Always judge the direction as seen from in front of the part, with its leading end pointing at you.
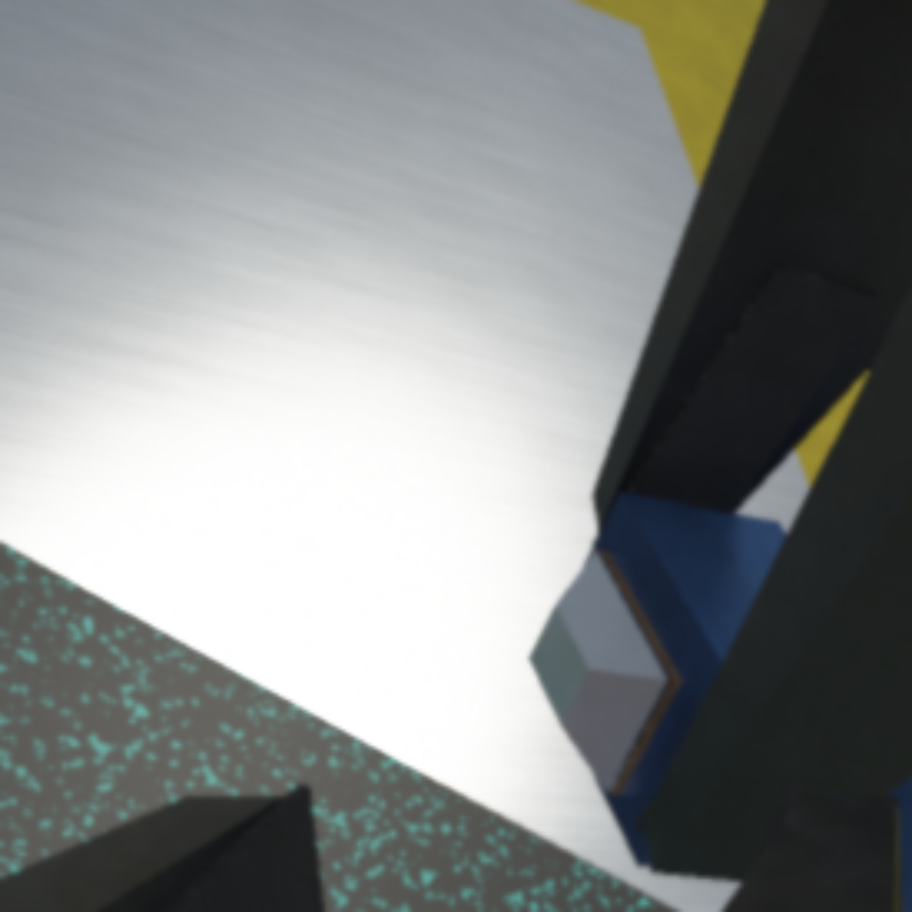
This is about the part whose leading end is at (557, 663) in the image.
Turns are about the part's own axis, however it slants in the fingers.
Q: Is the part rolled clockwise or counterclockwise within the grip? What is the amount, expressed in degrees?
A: counterclockwise, 13.0°
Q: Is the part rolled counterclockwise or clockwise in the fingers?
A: counterclockwise
